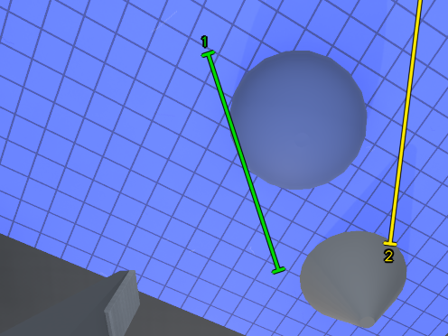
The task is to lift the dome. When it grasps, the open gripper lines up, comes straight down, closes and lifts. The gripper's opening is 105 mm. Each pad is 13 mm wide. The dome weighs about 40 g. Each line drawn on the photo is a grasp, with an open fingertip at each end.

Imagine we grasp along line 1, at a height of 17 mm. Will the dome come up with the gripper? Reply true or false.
false
